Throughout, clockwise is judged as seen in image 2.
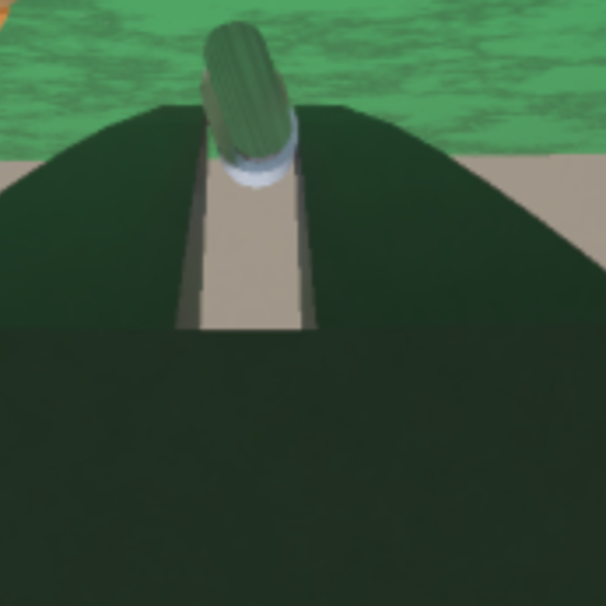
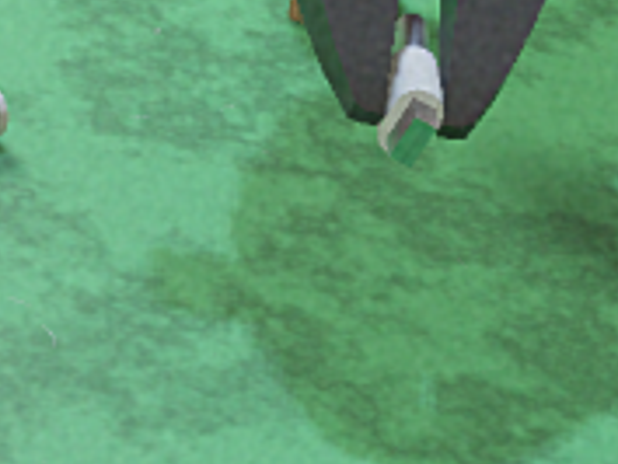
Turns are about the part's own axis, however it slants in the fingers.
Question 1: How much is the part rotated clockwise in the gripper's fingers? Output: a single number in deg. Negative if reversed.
+18.1

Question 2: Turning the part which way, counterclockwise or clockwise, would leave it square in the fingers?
Counterclockwise
